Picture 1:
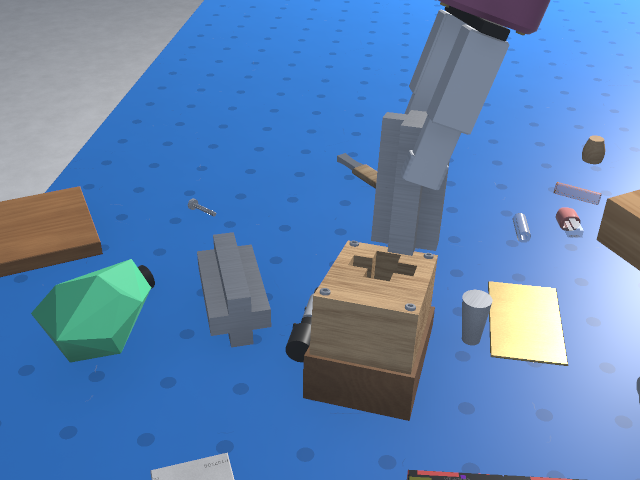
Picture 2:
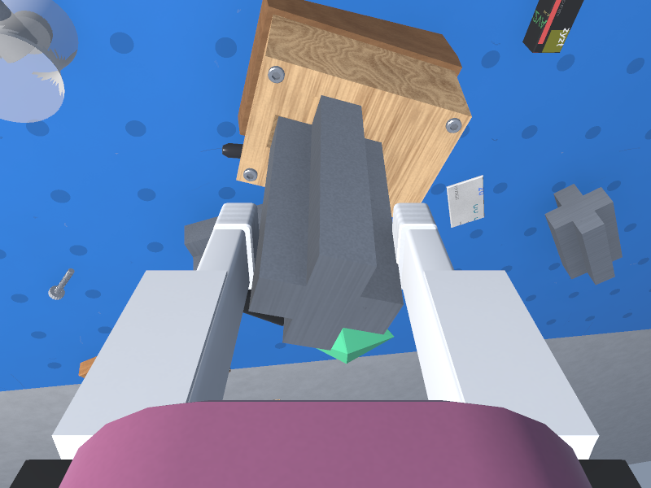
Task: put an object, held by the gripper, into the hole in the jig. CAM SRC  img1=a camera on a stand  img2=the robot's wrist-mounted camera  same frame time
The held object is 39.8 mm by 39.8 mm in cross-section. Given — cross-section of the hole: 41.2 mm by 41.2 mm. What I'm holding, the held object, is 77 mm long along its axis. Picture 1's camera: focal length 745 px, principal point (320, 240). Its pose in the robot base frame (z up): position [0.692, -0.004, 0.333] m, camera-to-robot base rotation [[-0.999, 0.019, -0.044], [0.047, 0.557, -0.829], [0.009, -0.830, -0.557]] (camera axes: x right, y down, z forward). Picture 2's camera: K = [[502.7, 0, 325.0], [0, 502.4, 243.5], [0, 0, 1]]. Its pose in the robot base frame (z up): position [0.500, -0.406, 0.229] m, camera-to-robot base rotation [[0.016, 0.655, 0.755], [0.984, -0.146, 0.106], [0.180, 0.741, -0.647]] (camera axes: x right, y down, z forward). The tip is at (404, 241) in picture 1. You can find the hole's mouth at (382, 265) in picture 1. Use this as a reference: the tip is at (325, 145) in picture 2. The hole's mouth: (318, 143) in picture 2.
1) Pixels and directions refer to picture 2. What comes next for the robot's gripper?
Shift the object 2.8 mm left and 11.6 mm to the far side. Then guide it straight in.
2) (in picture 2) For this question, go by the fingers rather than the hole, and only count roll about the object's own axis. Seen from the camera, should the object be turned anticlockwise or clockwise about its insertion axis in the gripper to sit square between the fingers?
Anticlockwise
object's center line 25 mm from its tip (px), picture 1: (409, 203)
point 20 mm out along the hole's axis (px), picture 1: (385, 236)
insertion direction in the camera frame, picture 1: [-0.06, 0.92, 0.40]
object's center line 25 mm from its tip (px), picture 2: (325, 187)
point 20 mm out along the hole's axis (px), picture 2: (317, 172)
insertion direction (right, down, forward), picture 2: [0.00, -0.71, 0.70]
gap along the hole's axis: 18.3 mm
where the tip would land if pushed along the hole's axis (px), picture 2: (325, 119)
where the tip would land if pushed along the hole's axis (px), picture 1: (401, 268)
